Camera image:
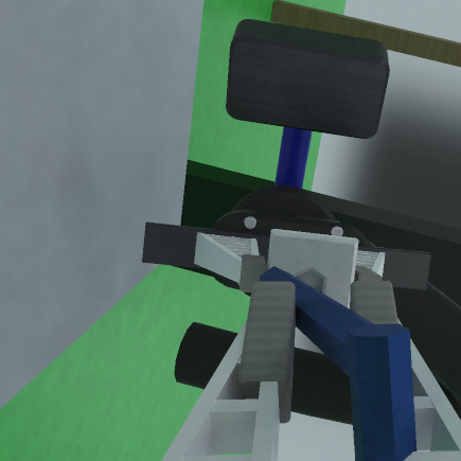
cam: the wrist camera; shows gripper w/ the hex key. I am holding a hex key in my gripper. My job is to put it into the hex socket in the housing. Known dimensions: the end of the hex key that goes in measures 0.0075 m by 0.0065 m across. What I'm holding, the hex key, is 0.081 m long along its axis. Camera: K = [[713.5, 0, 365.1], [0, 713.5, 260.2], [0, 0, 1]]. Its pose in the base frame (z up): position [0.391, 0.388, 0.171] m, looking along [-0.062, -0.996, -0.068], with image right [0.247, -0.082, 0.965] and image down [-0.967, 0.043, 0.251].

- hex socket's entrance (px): [309, 285]
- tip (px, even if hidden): [274, 282]
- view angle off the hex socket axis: 7°
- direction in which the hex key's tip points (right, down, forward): [-0.28, -0.09, 0.96]
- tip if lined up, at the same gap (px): [306, 300]
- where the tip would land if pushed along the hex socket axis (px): [281, 270]
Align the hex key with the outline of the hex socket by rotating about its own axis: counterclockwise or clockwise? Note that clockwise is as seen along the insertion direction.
clockwise
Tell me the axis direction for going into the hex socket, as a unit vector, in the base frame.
[0.00, -0.99, -0.15]
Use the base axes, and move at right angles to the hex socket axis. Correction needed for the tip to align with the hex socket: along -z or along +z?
+z
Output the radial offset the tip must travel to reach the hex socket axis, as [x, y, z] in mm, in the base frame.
[-2.1, -1.1, 7.7]
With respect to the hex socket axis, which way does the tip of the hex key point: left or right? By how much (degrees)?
13° left
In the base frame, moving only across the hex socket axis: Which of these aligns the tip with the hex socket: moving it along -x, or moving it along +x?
-x
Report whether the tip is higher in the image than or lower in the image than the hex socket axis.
higher
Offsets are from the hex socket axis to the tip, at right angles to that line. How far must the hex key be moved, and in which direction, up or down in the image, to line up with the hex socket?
4.0 mm down
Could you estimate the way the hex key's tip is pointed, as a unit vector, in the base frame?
[-0.04, -0.93, -0.36]
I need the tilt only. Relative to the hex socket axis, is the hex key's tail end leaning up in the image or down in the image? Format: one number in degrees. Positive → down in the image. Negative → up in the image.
1
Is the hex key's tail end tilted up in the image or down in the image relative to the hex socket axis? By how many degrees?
1° down
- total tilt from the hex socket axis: 13°
